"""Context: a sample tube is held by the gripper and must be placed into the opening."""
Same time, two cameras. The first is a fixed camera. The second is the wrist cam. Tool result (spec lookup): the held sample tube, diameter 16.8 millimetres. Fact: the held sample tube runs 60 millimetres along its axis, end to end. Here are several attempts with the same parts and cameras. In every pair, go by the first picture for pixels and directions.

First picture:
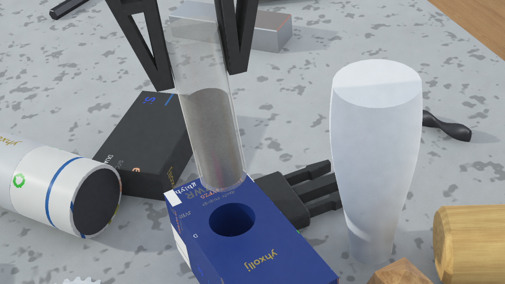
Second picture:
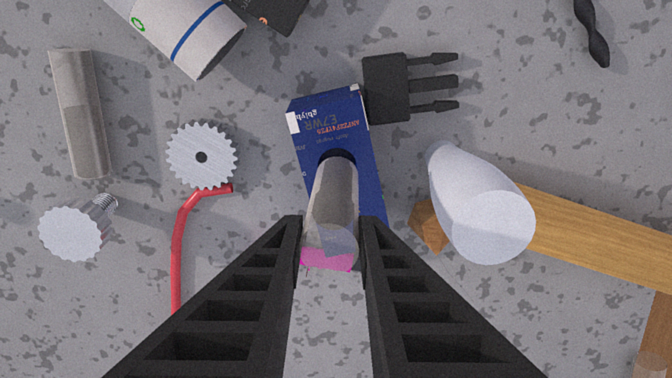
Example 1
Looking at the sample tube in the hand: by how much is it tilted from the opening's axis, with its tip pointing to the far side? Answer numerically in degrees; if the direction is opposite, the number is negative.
0
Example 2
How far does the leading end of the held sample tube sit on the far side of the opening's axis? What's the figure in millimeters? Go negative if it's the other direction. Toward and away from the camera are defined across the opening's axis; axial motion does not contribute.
2.6
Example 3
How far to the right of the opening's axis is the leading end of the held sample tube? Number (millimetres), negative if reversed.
-0.5
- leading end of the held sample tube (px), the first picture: (224, 177)
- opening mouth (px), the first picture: (232, 219)
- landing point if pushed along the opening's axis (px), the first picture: (230, 214)

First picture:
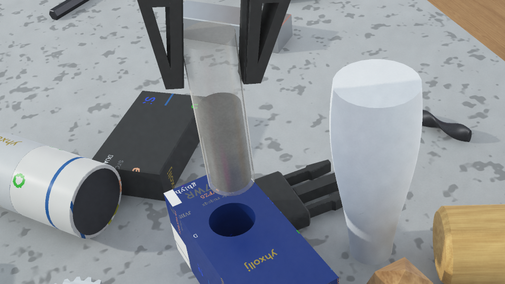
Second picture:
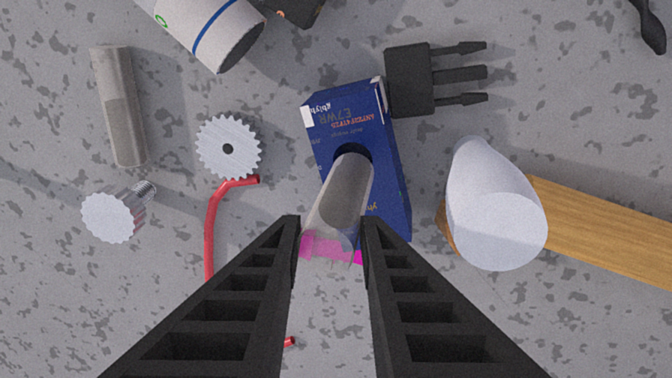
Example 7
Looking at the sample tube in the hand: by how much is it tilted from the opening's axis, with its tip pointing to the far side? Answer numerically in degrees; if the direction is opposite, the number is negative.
1
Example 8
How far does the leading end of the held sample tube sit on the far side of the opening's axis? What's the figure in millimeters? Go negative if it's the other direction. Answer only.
2.0
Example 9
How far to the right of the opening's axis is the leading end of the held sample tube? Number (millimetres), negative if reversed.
2.1
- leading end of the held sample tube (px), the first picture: (232, 181)
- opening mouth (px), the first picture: (232, 219)
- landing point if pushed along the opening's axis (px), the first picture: (237, 214)

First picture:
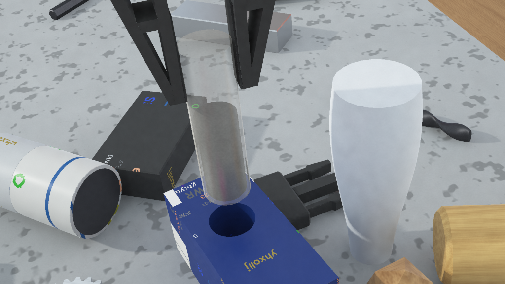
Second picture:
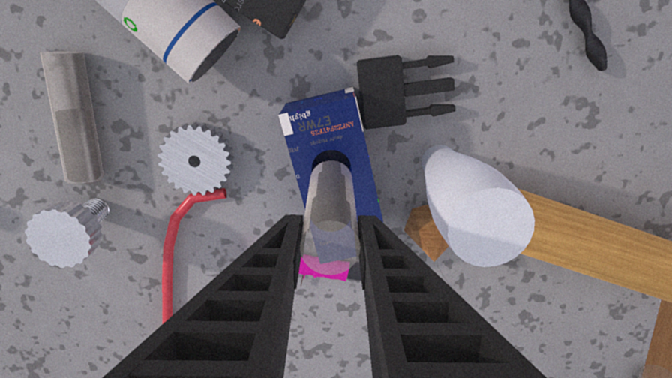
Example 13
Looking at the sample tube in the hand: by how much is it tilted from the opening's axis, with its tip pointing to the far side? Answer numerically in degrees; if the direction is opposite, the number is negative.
0
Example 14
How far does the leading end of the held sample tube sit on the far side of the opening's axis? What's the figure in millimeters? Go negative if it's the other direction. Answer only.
0.0
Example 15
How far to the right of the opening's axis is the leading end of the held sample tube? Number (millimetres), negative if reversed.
0.0
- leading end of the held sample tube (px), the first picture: (227, 190)
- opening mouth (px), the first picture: (232, 219)
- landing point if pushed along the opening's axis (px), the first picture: (232, 219)

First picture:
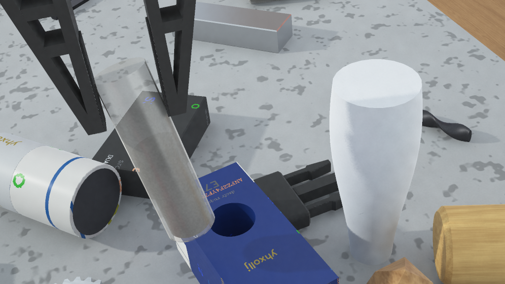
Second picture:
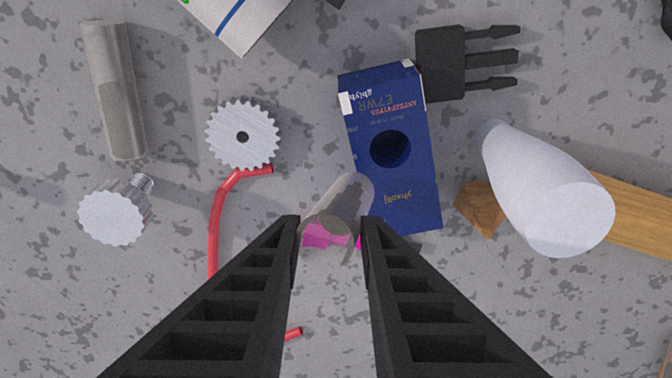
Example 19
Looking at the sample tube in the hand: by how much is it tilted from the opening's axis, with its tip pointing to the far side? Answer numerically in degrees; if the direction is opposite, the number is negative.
-12
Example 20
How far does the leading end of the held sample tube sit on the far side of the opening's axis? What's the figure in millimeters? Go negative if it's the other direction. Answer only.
-14.2
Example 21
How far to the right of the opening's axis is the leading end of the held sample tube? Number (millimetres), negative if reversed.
-14.2
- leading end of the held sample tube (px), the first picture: (192, 227)
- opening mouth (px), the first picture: (232, 219)
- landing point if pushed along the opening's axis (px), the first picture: (198, 255)

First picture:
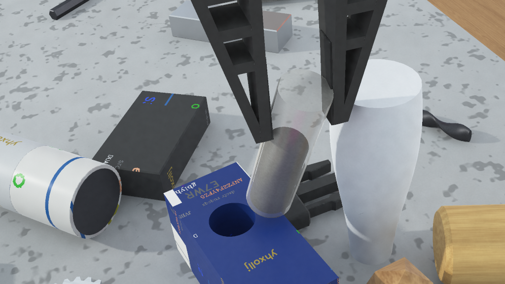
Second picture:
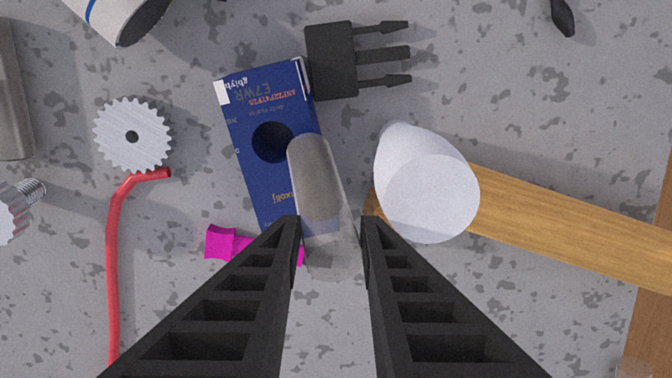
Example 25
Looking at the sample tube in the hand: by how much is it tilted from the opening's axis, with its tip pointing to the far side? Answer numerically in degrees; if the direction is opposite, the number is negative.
15
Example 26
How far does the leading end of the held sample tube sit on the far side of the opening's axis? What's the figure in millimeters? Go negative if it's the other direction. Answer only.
1.1
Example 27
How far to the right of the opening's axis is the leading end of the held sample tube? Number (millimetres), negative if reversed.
14.2
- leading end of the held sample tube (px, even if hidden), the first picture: (268, 199)
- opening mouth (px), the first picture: (232, 219)
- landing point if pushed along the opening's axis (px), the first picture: (269, 212)
